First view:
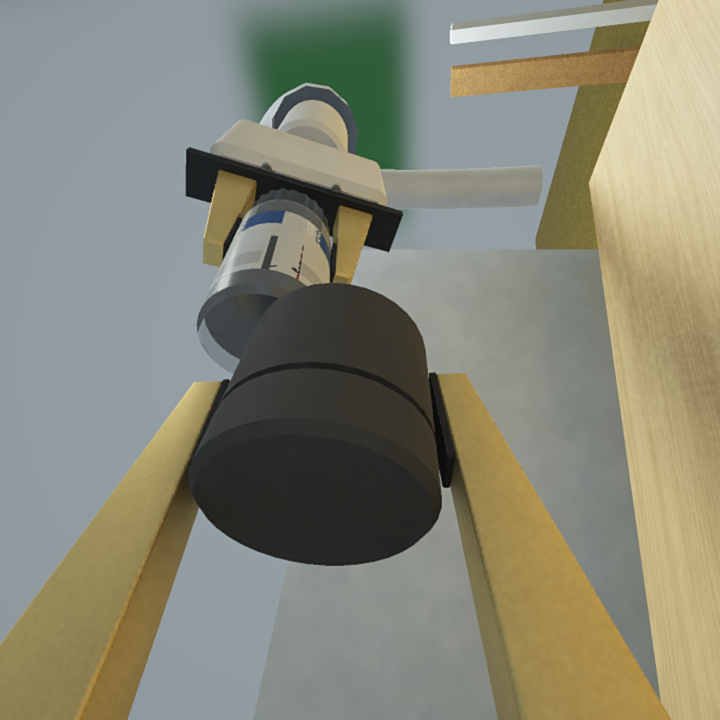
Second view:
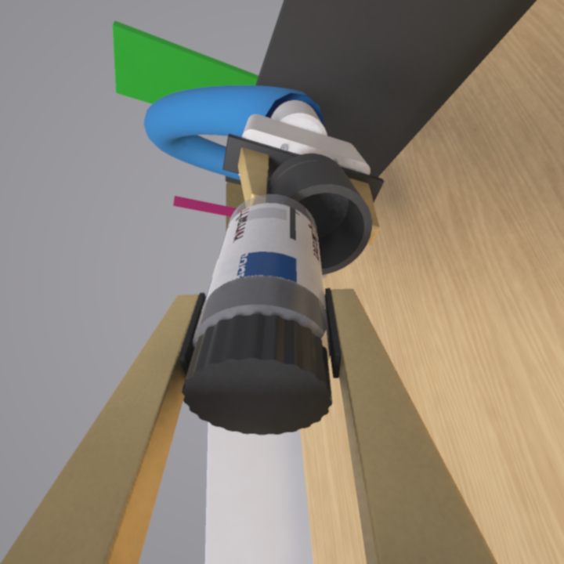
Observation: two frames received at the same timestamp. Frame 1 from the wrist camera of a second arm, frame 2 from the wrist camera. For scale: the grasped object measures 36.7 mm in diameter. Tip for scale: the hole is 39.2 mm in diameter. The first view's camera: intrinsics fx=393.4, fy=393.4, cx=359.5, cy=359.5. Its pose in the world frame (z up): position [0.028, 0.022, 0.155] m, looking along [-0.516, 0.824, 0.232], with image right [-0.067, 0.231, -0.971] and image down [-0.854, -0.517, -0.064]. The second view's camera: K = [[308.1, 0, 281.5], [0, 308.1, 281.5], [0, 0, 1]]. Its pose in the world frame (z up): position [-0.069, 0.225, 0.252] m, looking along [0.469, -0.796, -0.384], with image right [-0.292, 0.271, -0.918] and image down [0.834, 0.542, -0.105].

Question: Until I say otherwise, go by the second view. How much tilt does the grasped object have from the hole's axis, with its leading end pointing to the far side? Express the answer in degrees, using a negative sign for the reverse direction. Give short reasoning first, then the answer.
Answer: Leading end at (272, 233)
50 mm back along its center line: (264, 323)
If it were straight, that would be at (282, 319)
The difference has a component of 0.9 px to the far side
At about 2.44 px/mm, that's 0.9 / 2.44 = 0.4 mm
Its rear end leans asin(0.4 / 50) = 0° that way
So: 0

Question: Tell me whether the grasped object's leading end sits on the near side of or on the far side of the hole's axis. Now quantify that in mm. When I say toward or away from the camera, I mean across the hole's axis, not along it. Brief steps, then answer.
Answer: Leading end at (272, 233), hole at (321, 234)
Gap along the axis ≈ 6.9 mm
Pushed straight in, it lands at (271, 225)
Its miss has a component of 20.8 px to the near side
Scale that way ≈ 1.98 px/mm
Offset = 20.8 / 1.98 = 10.5 mm
So: 10.5 mm to the near side

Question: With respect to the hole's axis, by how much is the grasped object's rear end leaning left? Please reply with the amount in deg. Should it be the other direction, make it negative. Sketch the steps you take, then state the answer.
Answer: Leading end at (272, 233)
50 mm back along its center line: (264, 323)
If it were straight, that would be at (282, 319)
The difference has a component of 18.6 px left
At about 3.39 px/mm, that's 18.6 / 3.39 = 5.5 mm
Its rear end leans asin(5.5 / 50) = 6° that way, so its leading end points right
So: 6

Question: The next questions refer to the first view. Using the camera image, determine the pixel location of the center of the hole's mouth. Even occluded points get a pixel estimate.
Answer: (338, 360)

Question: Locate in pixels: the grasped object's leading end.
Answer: (261, 342)

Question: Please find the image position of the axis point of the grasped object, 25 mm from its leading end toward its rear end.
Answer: (273, 294)

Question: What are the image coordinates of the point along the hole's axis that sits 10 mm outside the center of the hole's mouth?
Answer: (342, 338)

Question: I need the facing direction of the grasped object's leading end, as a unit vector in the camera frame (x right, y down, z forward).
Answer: [0.03, 0.67, -0.74]

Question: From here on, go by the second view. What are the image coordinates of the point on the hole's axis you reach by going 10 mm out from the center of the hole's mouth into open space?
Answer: (325, 246)

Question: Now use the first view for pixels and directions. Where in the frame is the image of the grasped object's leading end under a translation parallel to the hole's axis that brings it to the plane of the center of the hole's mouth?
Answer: (255, 357)

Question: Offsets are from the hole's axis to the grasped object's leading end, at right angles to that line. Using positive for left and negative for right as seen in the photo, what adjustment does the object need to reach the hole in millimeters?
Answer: -21.6 mm

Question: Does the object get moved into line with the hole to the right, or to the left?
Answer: right

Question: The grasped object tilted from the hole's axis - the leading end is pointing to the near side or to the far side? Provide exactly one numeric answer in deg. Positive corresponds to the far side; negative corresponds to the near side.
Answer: 1

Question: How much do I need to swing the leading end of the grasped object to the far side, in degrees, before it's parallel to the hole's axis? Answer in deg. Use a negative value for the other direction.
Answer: -1

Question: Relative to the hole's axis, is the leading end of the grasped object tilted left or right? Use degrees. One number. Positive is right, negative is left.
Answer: 6

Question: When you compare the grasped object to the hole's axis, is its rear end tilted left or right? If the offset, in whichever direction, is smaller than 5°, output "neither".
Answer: left
